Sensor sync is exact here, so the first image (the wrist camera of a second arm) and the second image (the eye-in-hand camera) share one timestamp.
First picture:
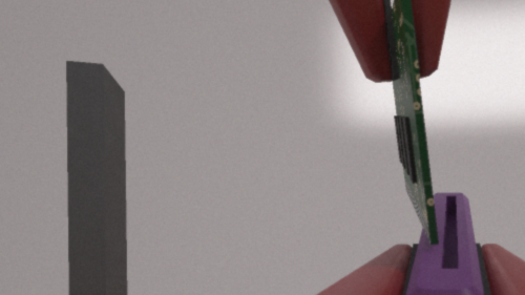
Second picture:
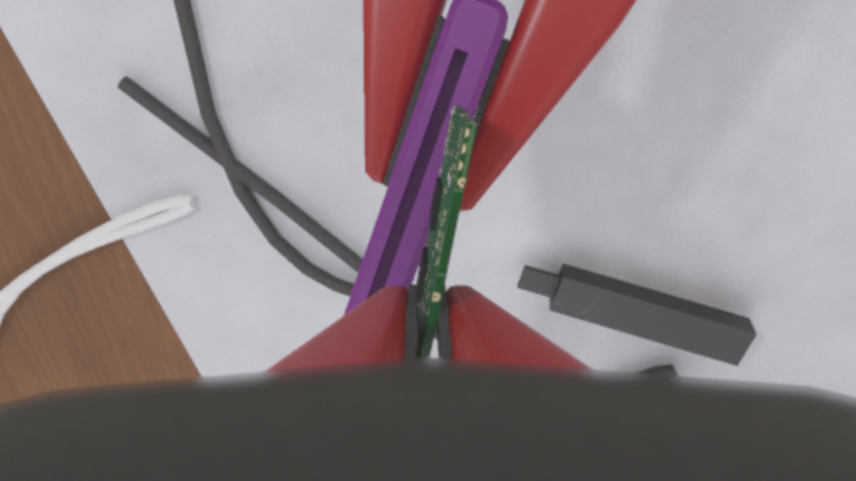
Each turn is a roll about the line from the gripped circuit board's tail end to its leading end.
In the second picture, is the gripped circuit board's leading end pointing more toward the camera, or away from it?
Away
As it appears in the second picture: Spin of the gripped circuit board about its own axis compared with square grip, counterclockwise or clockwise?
Clockwise
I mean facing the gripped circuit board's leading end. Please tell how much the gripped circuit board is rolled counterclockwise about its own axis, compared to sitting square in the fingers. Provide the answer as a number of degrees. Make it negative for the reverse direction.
11
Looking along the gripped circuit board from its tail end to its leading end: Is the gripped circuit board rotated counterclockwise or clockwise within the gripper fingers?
Clockwise
